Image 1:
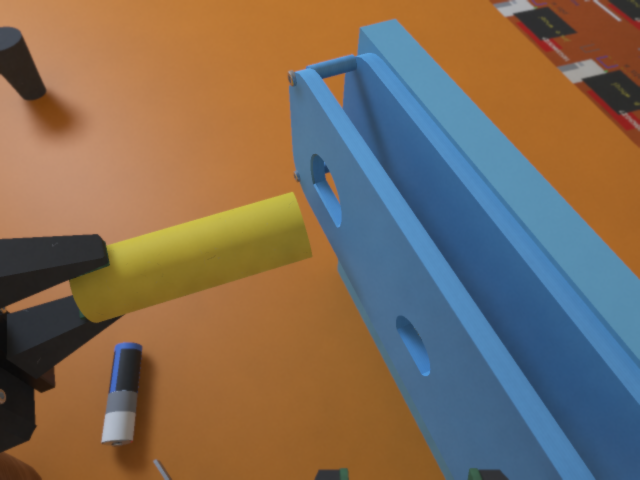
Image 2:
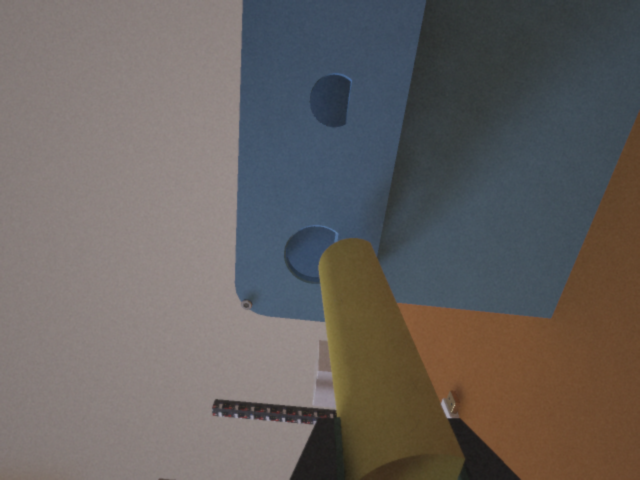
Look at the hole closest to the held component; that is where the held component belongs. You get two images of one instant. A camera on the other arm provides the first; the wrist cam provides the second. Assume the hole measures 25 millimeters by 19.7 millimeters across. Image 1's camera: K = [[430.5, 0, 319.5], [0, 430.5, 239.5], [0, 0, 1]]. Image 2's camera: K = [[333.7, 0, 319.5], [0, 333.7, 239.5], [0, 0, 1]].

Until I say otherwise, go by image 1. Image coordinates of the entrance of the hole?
(325, 191)
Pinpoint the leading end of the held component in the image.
(302, 224)
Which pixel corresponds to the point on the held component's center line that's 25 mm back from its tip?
(235, 244)
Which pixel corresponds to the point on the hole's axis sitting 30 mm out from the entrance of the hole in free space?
(241, 219)
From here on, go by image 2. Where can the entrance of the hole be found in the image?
(316, 255)
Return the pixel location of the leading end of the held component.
(350, 266)
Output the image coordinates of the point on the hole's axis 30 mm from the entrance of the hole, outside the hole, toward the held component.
(314, 292)
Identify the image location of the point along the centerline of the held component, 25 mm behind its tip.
(362, 308)
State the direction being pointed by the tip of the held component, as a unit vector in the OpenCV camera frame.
[-0.07, -0.46, 0.88]
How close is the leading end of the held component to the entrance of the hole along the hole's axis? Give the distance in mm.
9.3 mm
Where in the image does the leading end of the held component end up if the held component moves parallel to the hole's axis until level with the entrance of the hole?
(348, 256)
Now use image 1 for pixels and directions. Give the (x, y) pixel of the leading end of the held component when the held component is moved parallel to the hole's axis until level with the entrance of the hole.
(325, 216)
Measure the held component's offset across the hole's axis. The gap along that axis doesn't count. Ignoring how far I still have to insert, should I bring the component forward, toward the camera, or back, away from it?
I should bring it forward.
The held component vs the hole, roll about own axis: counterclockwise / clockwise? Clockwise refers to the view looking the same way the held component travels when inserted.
Counterclockwise
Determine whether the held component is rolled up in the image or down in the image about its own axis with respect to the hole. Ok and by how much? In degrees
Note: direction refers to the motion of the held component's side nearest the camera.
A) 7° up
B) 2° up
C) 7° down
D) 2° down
A
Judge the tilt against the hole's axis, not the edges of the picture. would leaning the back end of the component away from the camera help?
no
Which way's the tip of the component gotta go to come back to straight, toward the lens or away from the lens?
Away
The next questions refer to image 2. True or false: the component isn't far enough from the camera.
False
